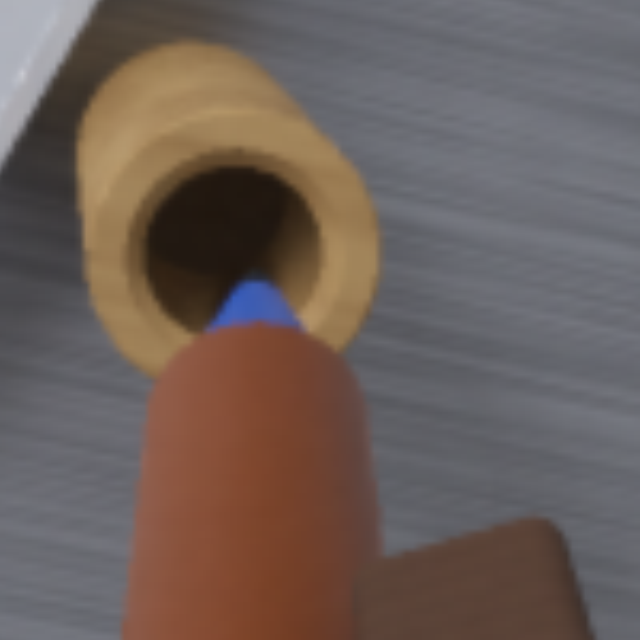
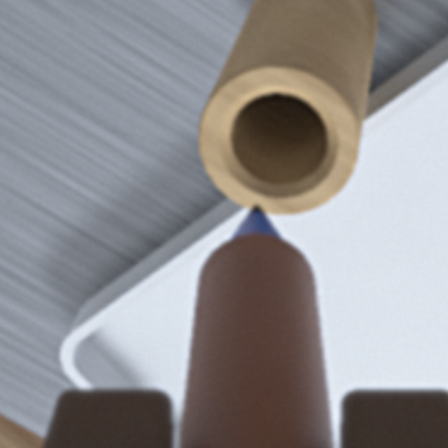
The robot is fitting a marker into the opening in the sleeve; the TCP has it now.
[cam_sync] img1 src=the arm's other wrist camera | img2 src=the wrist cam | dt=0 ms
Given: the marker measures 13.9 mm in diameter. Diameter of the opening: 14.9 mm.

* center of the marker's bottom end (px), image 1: (257, 276)
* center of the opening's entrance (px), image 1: (235, 258)
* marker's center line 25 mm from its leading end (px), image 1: (257, 409)
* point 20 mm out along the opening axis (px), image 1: (257, 309)
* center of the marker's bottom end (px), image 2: (256, 209)
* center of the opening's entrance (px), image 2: (278, 143)
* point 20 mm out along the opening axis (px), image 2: (260, 201)
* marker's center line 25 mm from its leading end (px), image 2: (256, 280)
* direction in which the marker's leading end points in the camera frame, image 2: [0.00, -0.41, 0.91]
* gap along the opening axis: 19 mm
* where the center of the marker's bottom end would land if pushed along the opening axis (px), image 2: (272, 155)
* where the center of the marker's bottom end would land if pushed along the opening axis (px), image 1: (236, 232)
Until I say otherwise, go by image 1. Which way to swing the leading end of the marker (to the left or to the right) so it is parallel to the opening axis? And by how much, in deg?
left, 5 degrees
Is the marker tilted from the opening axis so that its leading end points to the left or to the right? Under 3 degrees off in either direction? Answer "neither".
right
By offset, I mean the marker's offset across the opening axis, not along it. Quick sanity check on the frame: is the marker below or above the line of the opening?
Above
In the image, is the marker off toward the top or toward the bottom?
Top
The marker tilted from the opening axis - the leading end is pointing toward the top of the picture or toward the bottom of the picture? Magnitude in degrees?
up, 9 degrees
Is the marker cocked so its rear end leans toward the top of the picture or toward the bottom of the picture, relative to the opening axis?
down
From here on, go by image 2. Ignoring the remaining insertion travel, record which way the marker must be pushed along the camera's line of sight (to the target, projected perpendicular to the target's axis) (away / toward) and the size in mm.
Toward, 2 mm
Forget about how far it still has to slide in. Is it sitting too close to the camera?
No
